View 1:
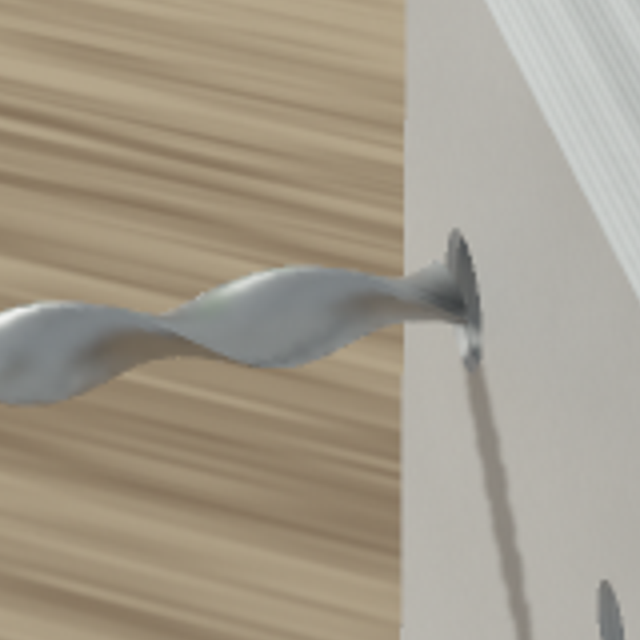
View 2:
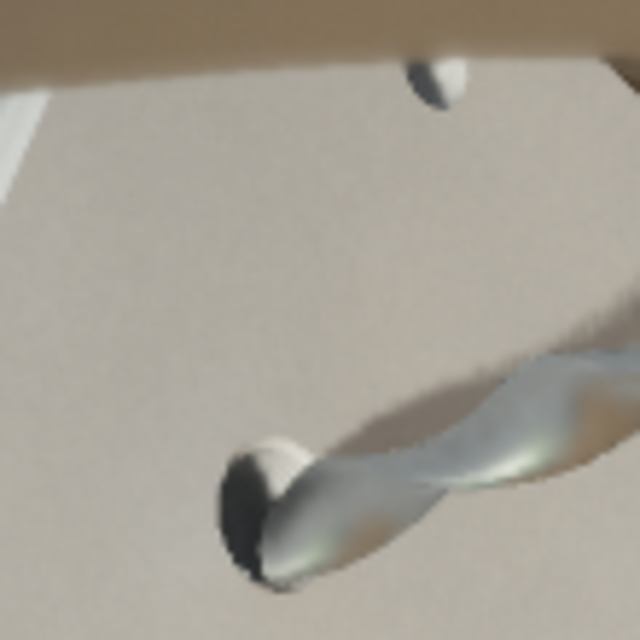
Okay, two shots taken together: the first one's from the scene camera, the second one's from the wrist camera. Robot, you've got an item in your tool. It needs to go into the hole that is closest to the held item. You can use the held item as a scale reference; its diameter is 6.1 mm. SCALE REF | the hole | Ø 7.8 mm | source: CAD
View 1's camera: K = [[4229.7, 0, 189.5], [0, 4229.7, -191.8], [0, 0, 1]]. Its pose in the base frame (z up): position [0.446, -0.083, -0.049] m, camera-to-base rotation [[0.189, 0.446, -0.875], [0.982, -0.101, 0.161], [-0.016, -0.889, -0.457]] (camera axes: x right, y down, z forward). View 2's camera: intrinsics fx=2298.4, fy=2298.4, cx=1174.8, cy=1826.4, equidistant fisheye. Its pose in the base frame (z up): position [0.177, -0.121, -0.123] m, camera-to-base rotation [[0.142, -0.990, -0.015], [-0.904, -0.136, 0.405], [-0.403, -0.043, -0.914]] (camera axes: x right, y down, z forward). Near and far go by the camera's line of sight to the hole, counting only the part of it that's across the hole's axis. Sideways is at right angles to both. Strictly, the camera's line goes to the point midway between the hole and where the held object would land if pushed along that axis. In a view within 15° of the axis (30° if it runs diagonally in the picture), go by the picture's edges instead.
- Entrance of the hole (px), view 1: (464, 301)
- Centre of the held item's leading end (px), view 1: (450, 293)
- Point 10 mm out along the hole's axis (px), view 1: (304, 321)
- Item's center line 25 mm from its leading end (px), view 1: (58, 351)
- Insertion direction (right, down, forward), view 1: [0.98, -0.10, 0.16]
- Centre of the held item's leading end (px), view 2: (281, 537)
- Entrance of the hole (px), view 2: (278, 514)
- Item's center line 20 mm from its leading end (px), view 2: (564, 408)
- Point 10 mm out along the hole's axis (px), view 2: (413, 474)
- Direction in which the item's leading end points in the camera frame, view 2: [-0.89, -0.01, 0.45]
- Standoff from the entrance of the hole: 0.5 mm
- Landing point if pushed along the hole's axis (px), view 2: (275, 539)
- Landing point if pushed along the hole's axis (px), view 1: (458, 292)

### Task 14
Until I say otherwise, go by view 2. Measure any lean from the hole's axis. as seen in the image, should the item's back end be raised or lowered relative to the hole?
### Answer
it should be lowered.

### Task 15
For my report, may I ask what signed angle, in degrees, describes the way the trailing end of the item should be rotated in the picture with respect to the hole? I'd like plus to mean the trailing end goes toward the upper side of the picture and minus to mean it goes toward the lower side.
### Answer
-7°

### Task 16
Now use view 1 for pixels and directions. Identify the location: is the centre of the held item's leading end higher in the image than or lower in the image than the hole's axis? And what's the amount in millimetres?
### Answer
Higher, 0.6 mm

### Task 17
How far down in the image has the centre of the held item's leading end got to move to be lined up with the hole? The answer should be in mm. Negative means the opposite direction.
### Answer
0.6
